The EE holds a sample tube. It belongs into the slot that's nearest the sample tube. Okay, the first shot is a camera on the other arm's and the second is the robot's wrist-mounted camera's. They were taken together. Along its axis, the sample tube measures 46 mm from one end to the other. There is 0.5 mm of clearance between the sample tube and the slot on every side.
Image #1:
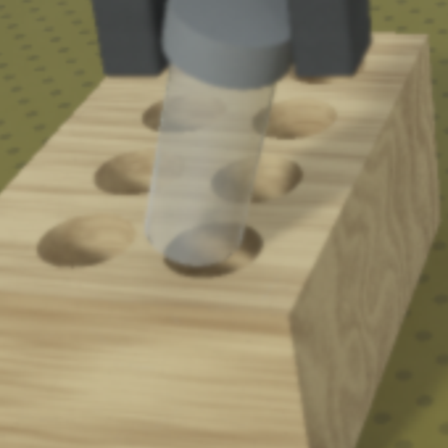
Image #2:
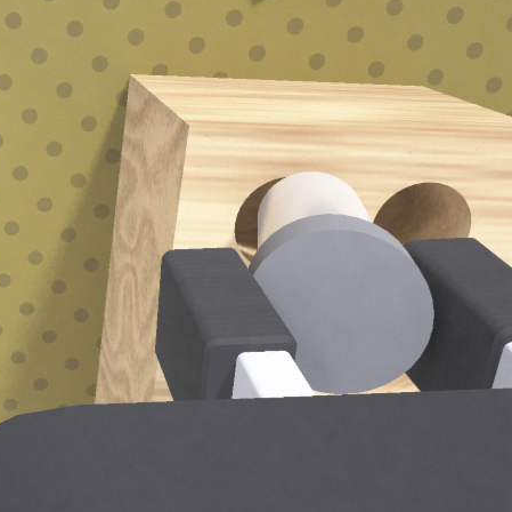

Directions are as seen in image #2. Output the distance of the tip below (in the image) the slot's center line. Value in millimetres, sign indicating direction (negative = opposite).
-2.8
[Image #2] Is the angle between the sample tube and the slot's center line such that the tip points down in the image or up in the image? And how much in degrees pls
5 deg down
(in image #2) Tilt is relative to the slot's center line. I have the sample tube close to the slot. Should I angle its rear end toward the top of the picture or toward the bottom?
Bottom
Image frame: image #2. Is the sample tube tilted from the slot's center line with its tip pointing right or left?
right
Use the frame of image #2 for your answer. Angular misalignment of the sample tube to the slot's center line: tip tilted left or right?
right
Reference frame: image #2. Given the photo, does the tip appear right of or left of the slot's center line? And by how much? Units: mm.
2.0 mm right
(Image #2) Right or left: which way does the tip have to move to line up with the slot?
left
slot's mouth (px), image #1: (213, 249)
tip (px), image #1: (192, 234)
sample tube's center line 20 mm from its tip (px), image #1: (210, 144)
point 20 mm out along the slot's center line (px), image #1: (194, 148)
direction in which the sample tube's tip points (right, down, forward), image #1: [-0.26, 0.72, 0.65]
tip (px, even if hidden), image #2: (309, 219)
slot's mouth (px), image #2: (284, 224)
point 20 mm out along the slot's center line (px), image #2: (335, 271)
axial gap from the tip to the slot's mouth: 4.7 mm
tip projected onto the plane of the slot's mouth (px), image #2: (298, 209)
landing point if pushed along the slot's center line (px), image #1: (197, 257)
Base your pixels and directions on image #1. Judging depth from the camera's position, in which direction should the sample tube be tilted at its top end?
Away from the camera's position
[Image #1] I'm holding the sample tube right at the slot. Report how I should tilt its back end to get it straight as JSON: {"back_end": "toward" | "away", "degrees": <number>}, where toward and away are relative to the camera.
{"back_end": "away", "degrees": 13}
